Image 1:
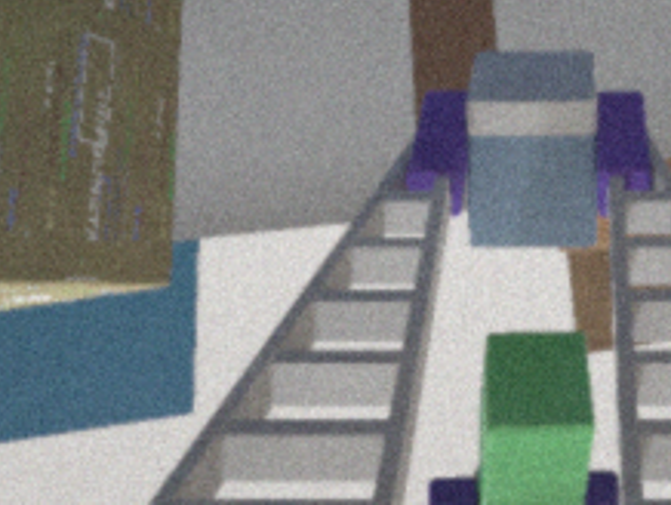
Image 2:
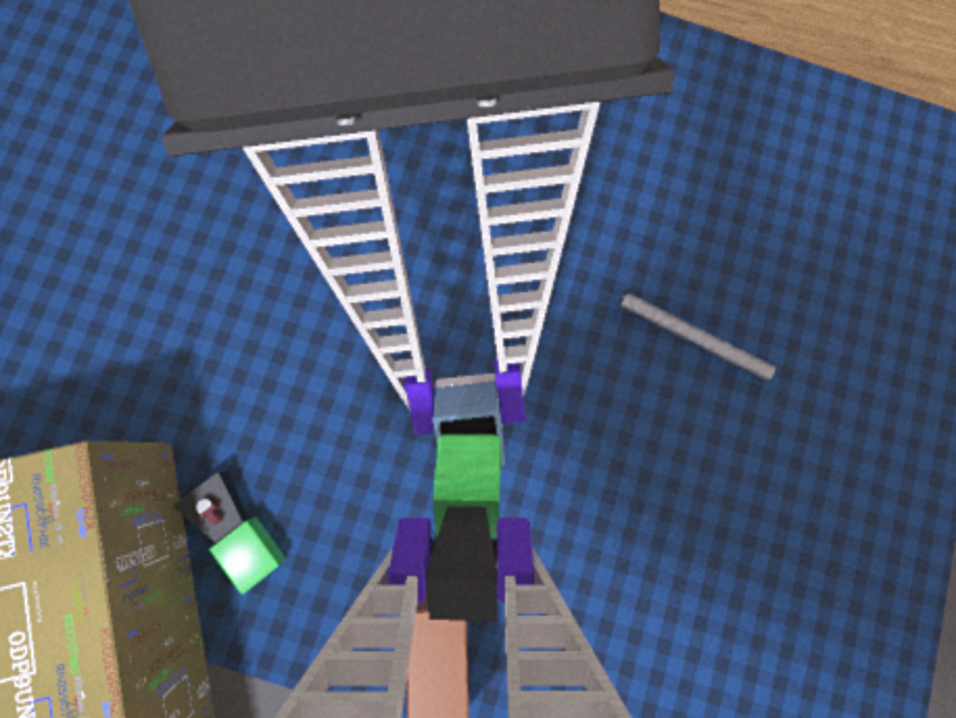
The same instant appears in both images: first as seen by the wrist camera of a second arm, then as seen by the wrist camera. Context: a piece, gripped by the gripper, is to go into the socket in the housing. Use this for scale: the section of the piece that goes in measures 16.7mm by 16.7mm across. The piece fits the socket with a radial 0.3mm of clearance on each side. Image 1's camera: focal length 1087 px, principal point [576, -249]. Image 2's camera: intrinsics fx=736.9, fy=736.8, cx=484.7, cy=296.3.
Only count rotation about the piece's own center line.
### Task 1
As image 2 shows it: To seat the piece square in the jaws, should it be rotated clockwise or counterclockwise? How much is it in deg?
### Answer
0 degrees
